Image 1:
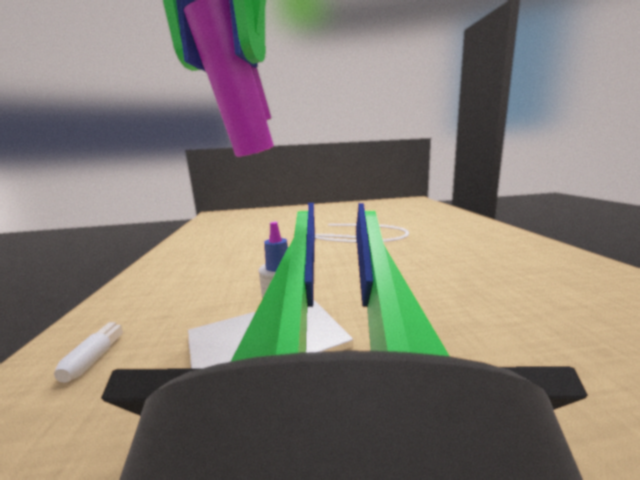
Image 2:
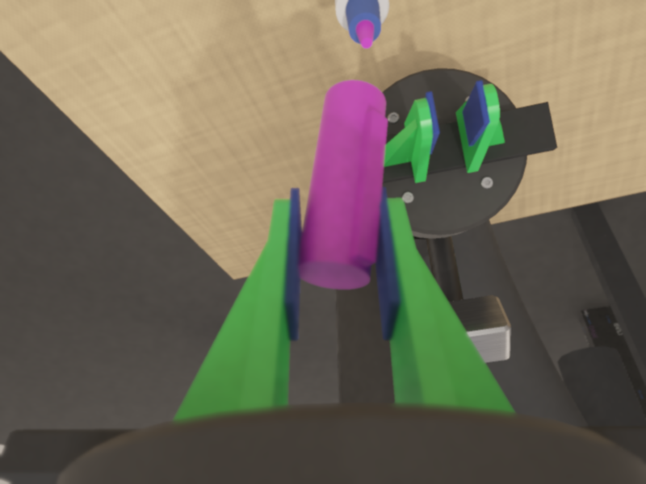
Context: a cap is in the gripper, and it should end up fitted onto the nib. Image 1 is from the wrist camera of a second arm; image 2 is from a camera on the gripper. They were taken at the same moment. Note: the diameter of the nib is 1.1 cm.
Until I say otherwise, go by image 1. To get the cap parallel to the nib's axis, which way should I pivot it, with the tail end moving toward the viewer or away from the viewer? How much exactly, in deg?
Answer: Away, 6.9°

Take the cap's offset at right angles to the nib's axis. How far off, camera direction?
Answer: 2.8 mm too far from the camera.

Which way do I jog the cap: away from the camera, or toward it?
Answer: toward

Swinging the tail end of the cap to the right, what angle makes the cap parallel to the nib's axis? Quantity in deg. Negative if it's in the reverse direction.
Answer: 11.9

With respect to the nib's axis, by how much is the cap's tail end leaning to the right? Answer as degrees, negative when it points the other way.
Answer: -11.9
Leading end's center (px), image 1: (255, 150)
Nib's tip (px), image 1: (273, 222)
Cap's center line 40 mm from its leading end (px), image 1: (216, 31)
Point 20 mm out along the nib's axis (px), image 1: (268, 173)
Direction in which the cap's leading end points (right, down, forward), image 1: [0.23, 0.87, 0.43]
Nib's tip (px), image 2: (366, 43)
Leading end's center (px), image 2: (355, 102)
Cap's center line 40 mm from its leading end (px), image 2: (336, 245)
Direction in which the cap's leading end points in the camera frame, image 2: [0.13, -0.90, 0.42]
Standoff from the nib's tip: 2.88 cm
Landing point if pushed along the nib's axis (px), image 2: (349, 40)
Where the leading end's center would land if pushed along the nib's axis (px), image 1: (263, 222)
